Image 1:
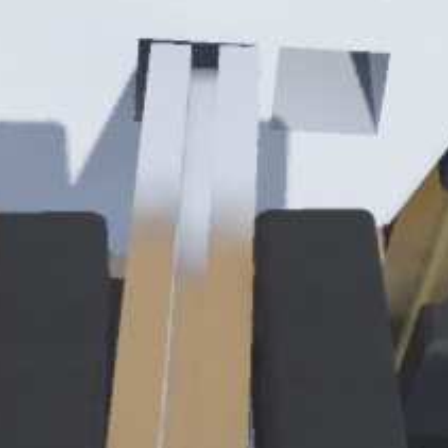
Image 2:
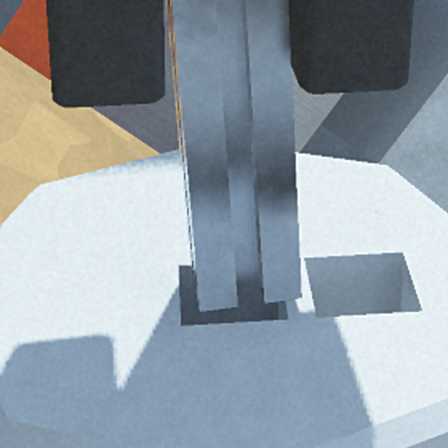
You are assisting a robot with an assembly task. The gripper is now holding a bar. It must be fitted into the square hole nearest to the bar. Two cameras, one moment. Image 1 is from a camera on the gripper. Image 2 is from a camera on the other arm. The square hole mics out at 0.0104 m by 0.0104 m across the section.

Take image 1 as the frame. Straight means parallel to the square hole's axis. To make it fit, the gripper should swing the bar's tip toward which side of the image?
Left

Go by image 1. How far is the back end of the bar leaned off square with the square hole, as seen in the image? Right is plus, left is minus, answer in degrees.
-2°

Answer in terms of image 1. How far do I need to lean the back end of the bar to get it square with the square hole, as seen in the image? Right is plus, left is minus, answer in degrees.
2°

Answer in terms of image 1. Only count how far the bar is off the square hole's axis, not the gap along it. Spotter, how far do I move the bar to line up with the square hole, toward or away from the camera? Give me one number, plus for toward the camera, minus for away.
-0.8 mm

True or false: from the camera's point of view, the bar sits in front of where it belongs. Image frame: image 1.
True

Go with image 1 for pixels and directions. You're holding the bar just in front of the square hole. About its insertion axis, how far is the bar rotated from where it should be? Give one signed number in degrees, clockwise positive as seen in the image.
-4°

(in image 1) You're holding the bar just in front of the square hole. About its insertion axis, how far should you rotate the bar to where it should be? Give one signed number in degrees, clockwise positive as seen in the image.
+4°

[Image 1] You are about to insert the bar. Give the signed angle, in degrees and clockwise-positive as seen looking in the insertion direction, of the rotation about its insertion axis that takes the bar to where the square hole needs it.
+4°

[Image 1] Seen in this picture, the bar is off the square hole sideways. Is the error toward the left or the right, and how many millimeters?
Toward the right, 1.4 mm

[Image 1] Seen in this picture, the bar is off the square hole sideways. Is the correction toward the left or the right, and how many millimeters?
Toward the left, 1.4 mm
